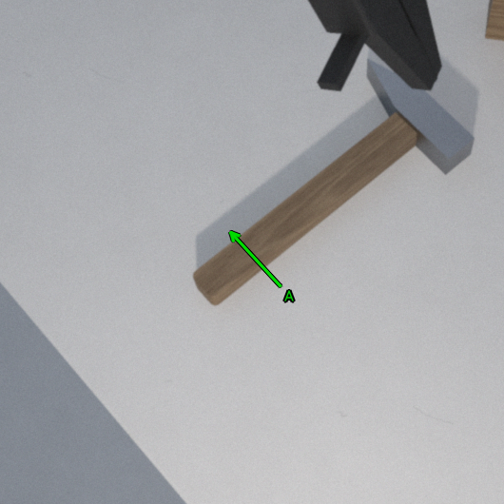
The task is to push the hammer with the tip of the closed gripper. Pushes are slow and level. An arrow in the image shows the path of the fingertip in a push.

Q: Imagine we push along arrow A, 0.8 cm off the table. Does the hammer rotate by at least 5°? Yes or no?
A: Yes
